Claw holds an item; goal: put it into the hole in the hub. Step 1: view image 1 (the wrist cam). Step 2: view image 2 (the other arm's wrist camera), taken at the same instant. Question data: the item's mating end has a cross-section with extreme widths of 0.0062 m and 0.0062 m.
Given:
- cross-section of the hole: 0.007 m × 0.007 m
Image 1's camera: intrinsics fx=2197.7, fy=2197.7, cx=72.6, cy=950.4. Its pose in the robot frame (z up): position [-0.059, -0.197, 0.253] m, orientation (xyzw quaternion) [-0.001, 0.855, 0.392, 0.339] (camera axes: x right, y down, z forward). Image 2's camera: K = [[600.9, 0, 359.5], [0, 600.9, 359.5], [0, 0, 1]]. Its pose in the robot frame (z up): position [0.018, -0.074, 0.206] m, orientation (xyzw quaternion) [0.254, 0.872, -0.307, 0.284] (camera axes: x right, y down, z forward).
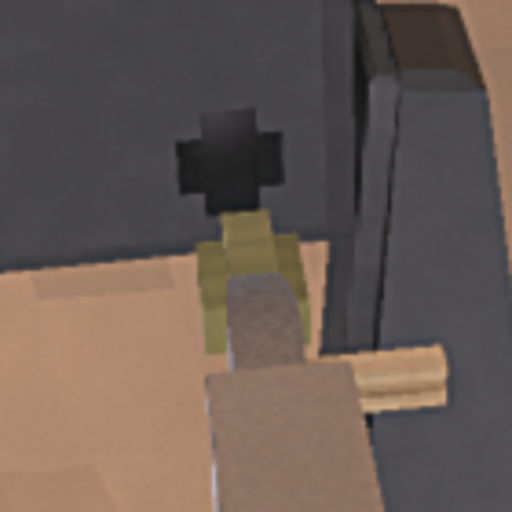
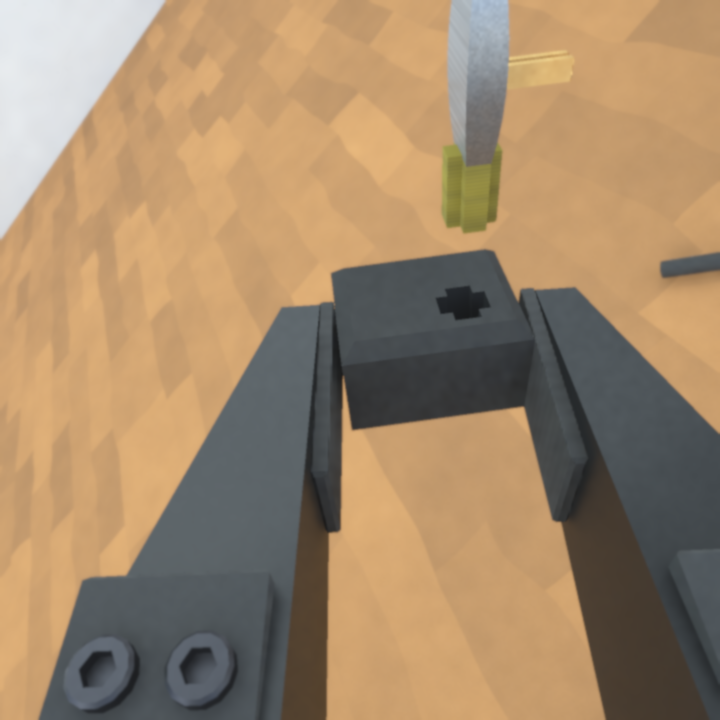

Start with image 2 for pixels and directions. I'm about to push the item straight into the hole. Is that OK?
Yes. It's lined up and straight, so push it straight in.
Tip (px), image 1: (246, 258)
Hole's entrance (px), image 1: (230, 163)
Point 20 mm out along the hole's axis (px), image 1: (250, 301)
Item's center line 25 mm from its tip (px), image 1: (278, 466)
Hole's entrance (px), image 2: (462, 302)
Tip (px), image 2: (468, 219)
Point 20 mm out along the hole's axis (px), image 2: (468, 169)
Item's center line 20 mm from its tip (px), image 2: (477, 45)
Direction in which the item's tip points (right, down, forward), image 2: [0.08, 0.71, 0.70]
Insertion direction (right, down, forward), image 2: [0.09, 0.71, 0.70]
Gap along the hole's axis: 14 mm
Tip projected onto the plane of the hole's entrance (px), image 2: (464, 303)
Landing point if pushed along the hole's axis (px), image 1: (233, 168)
